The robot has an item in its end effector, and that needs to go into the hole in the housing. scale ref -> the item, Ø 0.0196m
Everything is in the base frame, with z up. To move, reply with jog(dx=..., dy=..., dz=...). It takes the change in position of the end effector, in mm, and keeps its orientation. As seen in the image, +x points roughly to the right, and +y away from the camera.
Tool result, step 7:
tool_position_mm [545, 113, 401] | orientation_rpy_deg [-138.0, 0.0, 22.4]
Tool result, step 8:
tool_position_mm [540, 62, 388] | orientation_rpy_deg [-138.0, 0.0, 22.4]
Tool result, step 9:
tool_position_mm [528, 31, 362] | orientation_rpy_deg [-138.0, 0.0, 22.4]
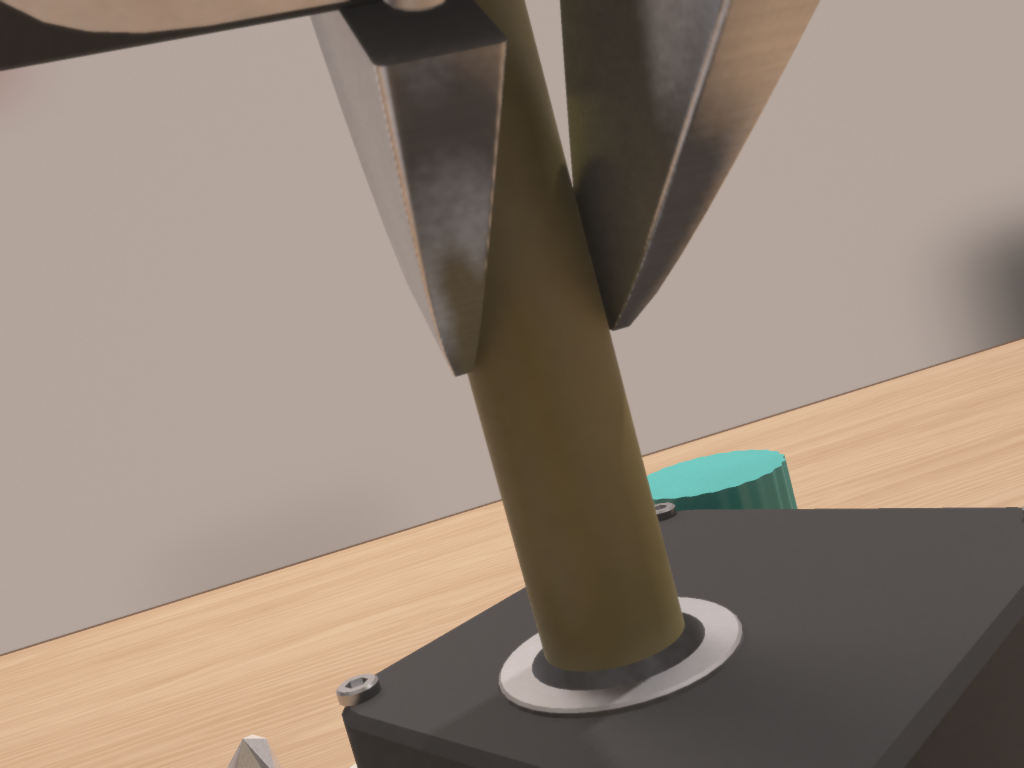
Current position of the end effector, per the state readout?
[528, 31, 362]

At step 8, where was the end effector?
[540, 62, 388]

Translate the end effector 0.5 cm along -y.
jog(dx=0, dy=-5, dz=0)
